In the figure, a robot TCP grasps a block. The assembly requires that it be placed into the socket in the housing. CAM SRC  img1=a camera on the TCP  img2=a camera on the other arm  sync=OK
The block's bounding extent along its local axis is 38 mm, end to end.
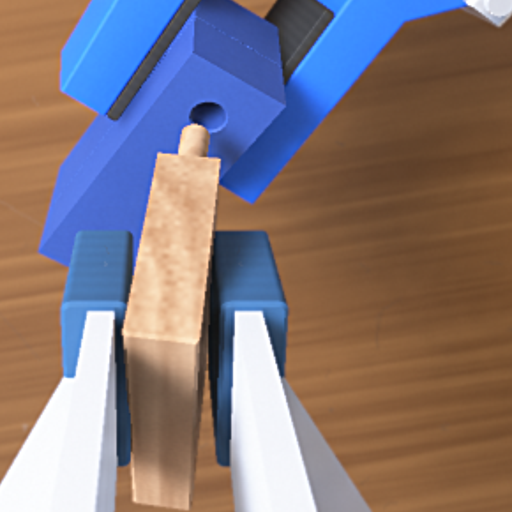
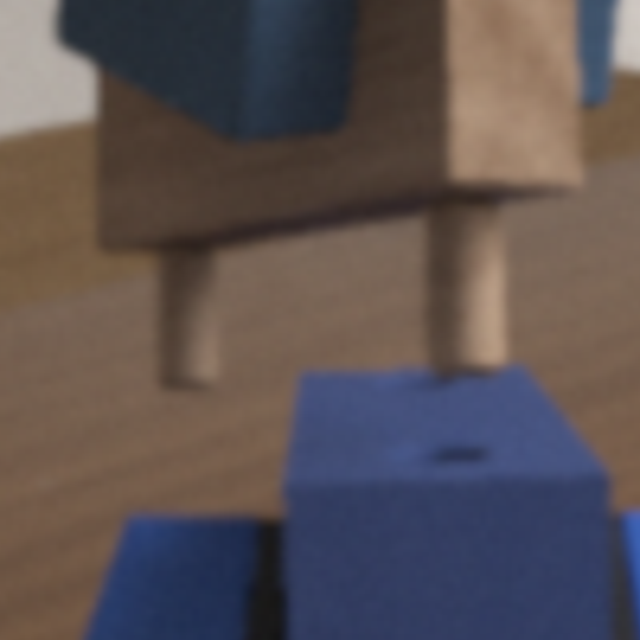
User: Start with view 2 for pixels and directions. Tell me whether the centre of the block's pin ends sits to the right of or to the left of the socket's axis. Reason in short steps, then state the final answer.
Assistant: Leading end at (312, 384), socket at (426, 413)
Gap along the axis ≈ 2.2 mm
Pushed straight in, it lands at (313, 421)
Its miss has a component of 113.2 px to the left
Scale that way ≈ 16.08 px/mm
Offset = 113.2 / 16.08 = 7.0 mm
=> left

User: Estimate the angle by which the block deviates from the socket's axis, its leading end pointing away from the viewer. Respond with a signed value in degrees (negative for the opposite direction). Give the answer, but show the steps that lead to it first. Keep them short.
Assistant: If it were straight, the block would be seen about 83° from end-on
It's seen about 91° from end-on
Its tail end leans 91 - 83 = 8° away from the viewer, so its leading end points toward the viewer
=> -8

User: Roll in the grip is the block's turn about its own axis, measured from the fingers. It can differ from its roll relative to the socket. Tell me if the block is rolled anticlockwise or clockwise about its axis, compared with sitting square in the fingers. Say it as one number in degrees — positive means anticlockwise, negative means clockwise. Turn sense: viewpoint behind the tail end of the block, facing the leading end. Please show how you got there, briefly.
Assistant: Across its leading end, its midline runs from (283, 385) to (340, 384)
Square in the fingers, that would run from (283, 385) to (340, 384)
So it's rolled about 0°
=> 0

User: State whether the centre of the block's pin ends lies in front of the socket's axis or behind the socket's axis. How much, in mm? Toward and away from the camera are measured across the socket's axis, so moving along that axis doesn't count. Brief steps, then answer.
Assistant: View 2: leading end at (312, 384), socket at (426, 413)
View 1: leading end at (193, 206), socket at (151, 185)
Let g be the gap along the axis, d the offset away from view 2's camera, and s the offset to the right in view 2
s ≈ -7.0 mm
In view 2 it looks 2.0 mm out along the axis: 0.99 g + 0.13 d = 2.0
In view 1 it looks 2.7 mm out along the axis: 0.66 g + 0.67 d - 0.35 s = 2.7
Solving: g = 2.3 mm, d = -1.9 mm
=> 1.9 mm in front

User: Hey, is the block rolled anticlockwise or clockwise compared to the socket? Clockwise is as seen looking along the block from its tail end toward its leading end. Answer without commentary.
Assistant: anticlockwise

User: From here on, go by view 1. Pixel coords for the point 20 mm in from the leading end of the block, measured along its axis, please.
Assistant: (178, 311)

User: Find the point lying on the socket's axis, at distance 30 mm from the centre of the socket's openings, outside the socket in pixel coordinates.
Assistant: (135, 333)

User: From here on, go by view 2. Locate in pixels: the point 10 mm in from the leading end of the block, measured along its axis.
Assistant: (308, 223)

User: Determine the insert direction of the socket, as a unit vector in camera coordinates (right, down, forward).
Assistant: [0.03, 0.99, 0.16]

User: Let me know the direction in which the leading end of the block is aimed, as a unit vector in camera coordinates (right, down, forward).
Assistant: [0.02, 1.00, 0.03]

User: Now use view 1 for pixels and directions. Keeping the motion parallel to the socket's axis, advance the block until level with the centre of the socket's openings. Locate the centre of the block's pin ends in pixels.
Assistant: (194, 197)

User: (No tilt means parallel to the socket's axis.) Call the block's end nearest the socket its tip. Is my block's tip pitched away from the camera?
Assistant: No.

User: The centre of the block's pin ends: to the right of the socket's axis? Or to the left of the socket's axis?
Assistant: right

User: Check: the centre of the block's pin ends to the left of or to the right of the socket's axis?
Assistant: right

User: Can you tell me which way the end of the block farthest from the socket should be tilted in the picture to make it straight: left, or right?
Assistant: Right
